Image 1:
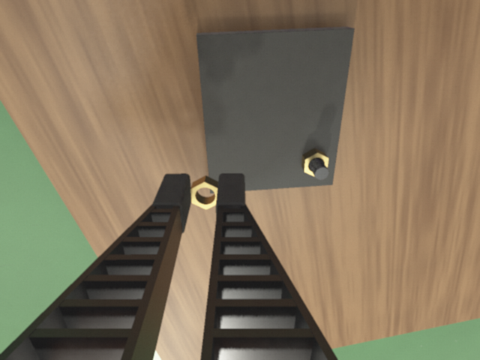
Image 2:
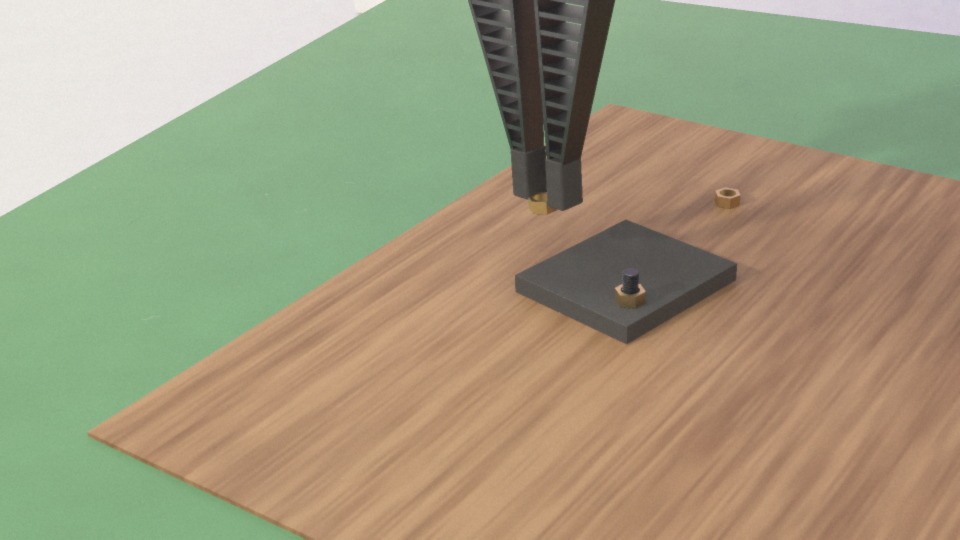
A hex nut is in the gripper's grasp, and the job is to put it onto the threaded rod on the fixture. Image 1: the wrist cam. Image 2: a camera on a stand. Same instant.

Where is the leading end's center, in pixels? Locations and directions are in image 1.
(206, 188)
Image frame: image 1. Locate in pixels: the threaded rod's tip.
(321, 173)
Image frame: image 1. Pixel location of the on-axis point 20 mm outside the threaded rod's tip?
(340, 202)
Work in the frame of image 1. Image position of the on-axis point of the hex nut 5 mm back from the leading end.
(205, 196)
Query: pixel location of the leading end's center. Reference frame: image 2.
(543, 209)
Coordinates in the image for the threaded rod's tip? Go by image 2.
(630, 271)
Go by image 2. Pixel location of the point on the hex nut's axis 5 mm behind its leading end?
(542, 197)
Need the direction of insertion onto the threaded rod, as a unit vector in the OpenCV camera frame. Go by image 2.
[0.03, 0.88, 0.48]
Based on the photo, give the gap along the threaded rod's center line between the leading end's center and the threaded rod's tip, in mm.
9 mm
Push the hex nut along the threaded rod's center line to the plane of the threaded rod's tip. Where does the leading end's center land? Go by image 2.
(543, 230)
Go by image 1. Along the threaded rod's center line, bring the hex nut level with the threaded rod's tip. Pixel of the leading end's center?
(206, 176)
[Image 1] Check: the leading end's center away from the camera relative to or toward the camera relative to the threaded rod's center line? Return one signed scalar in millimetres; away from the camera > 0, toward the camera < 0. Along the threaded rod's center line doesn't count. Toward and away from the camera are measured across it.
-14
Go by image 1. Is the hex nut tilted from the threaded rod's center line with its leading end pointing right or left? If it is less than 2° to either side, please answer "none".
Right
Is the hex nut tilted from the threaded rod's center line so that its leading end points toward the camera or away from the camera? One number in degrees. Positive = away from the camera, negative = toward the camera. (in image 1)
2
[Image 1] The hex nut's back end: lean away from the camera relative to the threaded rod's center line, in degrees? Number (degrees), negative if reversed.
-2
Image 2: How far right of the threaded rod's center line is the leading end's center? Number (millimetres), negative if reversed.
-32
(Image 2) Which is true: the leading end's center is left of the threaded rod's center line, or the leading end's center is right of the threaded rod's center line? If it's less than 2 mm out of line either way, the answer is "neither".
Left
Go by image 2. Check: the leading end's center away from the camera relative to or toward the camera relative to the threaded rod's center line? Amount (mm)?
Away, 31 mm
